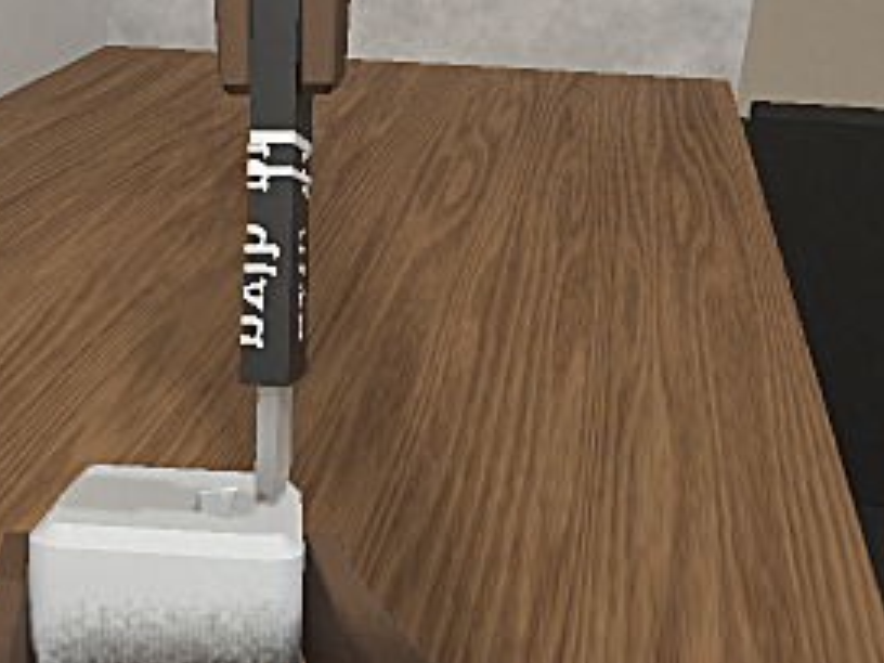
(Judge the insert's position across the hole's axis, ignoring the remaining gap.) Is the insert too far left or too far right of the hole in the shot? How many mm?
Right, 6.8 mm
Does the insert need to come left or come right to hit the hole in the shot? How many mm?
Left, 6.8 mm
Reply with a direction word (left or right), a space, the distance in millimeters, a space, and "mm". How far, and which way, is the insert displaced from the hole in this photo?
right 6.8 mm
